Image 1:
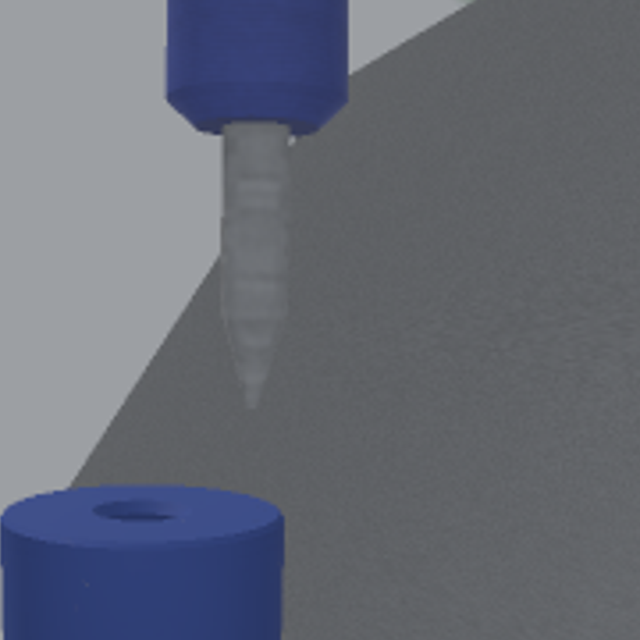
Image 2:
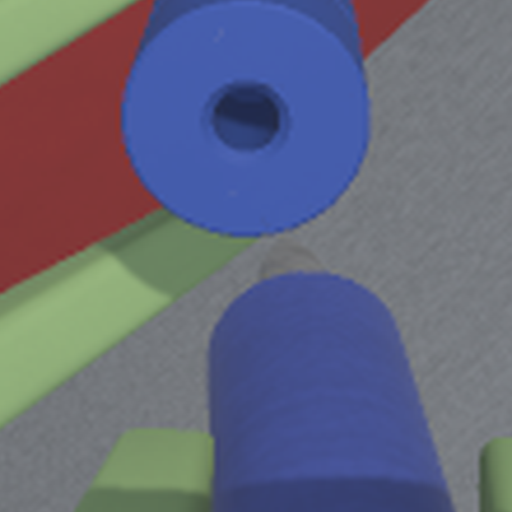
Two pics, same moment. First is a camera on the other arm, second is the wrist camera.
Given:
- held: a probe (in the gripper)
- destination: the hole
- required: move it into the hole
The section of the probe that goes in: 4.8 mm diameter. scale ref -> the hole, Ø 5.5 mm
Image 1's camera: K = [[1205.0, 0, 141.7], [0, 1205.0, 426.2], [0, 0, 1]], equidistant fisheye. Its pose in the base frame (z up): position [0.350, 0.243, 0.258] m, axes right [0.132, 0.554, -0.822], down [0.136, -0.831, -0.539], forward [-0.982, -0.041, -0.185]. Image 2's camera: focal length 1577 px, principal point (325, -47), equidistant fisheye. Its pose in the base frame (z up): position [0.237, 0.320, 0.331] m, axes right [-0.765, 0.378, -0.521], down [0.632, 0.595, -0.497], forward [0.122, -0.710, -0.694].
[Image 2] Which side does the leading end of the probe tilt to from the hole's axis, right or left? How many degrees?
Left, 4°
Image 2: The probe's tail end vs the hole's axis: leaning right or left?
Right
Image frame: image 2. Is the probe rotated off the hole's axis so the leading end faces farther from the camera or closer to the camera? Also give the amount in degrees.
Farther, 1°
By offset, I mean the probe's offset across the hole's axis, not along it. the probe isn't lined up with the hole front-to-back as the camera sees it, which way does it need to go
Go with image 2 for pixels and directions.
forward, toward the camera
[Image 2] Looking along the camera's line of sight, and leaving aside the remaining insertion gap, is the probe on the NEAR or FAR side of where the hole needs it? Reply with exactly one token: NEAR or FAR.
FAR
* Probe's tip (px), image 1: (251, 409)
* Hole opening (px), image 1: (142, 510)
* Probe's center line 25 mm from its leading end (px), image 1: (257, 57)
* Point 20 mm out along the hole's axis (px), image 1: (142, 229)
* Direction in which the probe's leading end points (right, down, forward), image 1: [-0.02, 1.00, 0.07]
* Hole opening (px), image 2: (245, 123)
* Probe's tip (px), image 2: (285, 238)
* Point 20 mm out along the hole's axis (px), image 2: (237, 214)
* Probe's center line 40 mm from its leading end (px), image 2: (330, 504)
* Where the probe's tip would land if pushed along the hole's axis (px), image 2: (285, 204)
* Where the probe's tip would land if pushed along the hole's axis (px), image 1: (250, 513)
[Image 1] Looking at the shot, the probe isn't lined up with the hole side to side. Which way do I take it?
Left
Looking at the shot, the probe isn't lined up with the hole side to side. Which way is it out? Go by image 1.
Right
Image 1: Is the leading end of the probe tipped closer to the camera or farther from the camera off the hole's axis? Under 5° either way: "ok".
ok
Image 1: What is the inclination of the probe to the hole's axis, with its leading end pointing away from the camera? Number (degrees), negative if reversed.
-4
